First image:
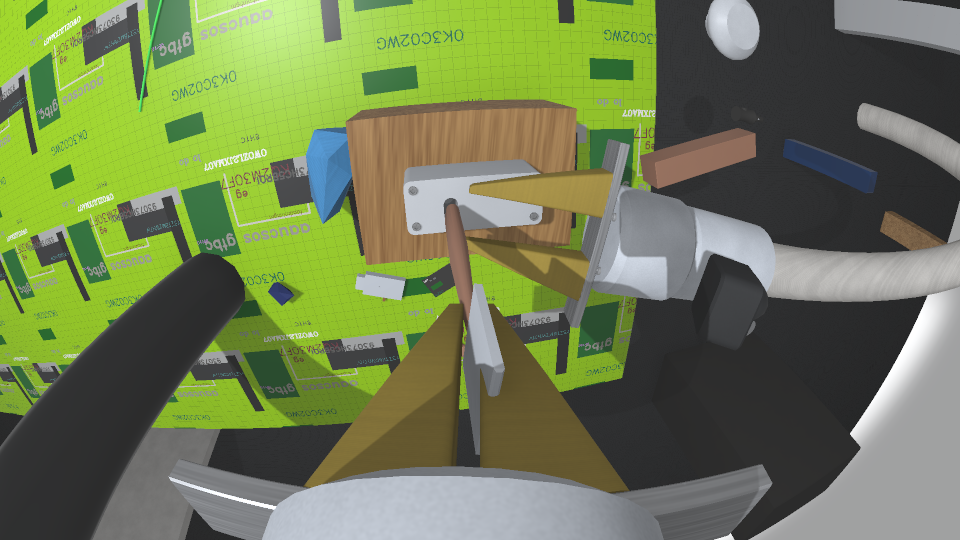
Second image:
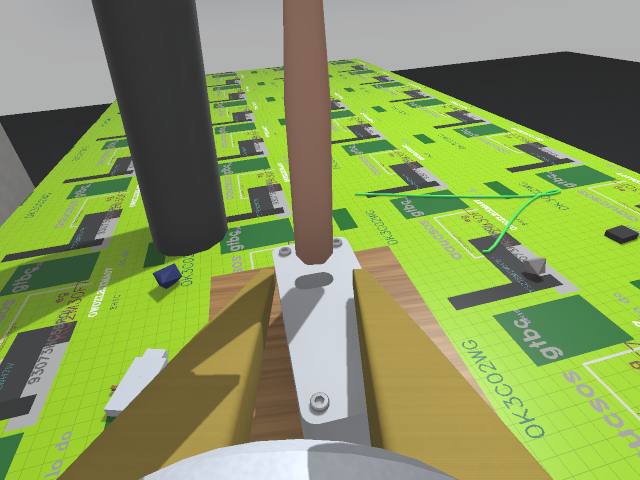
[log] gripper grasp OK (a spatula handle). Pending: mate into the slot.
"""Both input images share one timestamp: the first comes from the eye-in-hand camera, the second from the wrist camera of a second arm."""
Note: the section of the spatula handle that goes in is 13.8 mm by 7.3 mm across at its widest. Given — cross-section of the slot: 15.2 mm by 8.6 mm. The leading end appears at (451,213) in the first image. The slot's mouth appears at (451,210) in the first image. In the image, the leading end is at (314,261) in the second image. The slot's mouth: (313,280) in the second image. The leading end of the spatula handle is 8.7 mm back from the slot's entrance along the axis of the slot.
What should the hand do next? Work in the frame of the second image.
Tilt the spatula handle's rear end 2° towards the camera, pivoting on its leading end. Roll it 10° counterclockwise, as seen from its rear end. Shift the spatula handle 1 mm left and 1 mm towards the camera. Then slide it straight in.
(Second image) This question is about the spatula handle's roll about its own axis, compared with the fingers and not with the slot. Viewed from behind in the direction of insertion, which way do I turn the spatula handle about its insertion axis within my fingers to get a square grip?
Anticlockwise
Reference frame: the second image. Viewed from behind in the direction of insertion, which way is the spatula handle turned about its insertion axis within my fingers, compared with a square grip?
Clockwise
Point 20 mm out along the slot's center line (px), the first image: (454,222)
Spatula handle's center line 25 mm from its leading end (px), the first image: (454,228)
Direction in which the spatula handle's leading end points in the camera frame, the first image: [-0.12, -0.44, 0.89]
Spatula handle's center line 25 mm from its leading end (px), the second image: (311,200)
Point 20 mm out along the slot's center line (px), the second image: (309,237)
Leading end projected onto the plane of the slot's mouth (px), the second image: (316,279)
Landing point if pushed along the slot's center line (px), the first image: (450,208)
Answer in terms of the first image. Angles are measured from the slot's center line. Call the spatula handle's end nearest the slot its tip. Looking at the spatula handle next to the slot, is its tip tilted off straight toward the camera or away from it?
Its tip is tilted off away from the camera.
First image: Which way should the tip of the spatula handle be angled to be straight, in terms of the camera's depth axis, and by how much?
Toward the camera, 3°
